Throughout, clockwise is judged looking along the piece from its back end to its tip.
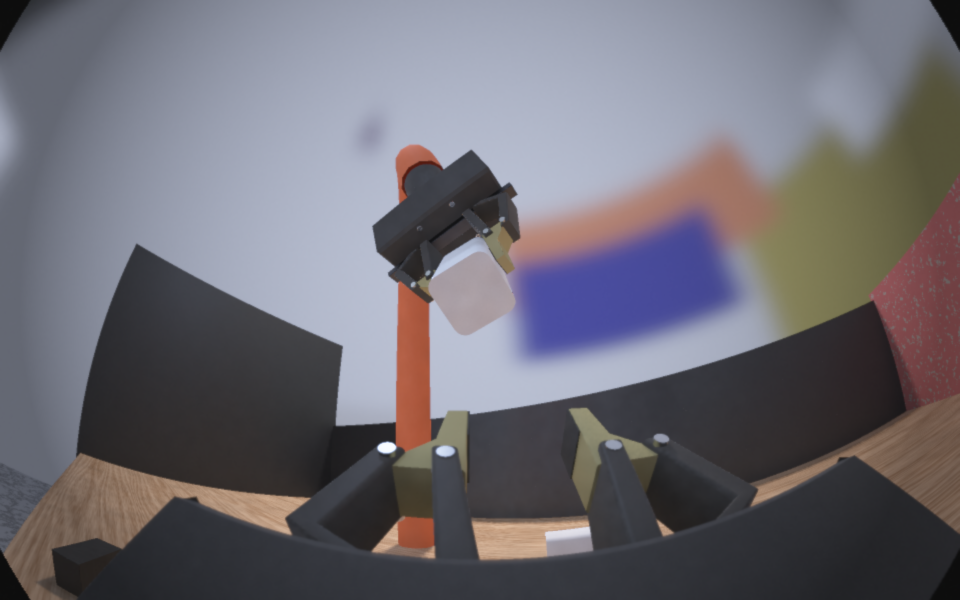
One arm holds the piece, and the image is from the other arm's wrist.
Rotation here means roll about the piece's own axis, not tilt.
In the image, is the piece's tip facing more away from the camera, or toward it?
toward
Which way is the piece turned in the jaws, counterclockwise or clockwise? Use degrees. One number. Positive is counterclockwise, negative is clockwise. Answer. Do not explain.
+4
